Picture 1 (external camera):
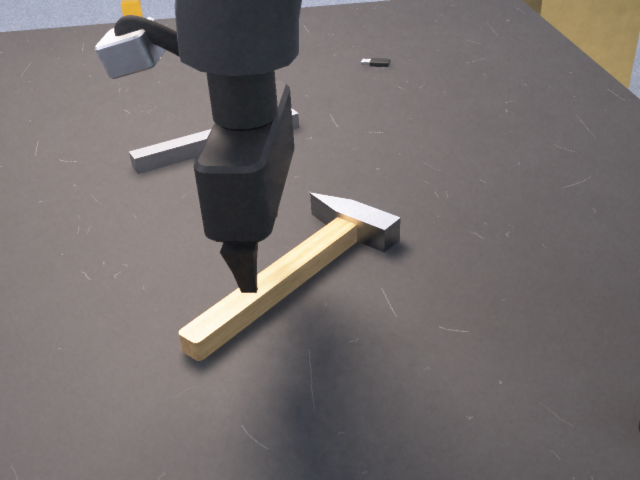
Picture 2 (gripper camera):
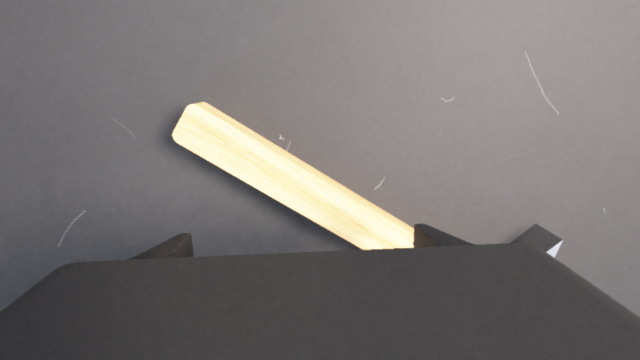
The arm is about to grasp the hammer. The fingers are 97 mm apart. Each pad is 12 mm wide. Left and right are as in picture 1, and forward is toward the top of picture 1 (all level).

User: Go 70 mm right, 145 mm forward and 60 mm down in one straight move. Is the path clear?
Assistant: No.
